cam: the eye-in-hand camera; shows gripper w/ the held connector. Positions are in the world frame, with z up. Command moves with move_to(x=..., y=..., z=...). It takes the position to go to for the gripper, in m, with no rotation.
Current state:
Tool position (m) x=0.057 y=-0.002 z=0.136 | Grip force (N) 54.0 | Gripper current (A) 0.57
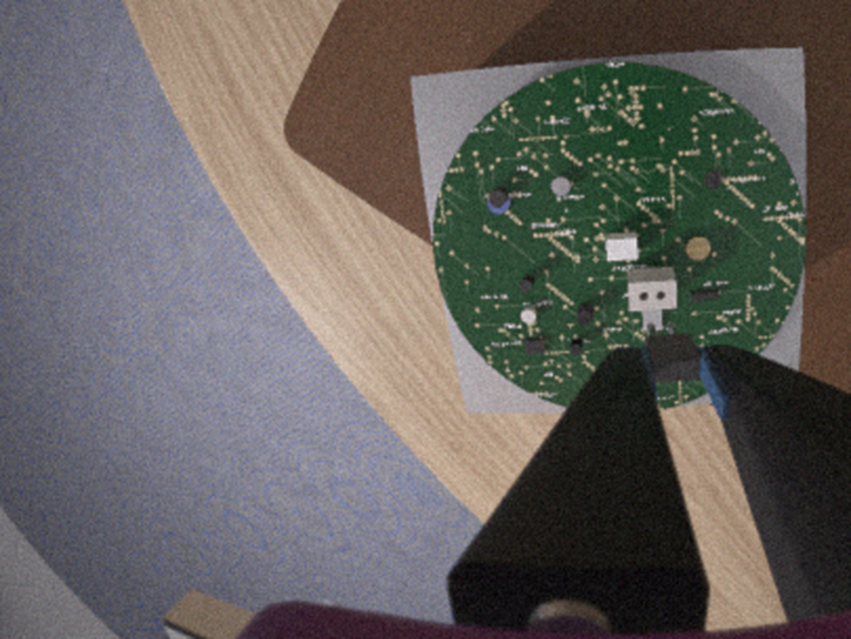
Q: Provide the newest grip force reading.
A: 54.0 N

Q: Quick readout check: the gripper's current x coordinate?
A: 0.057 m

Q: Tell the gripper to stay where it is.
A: move_to(x=0.057, y=-0.002, z=0.136)
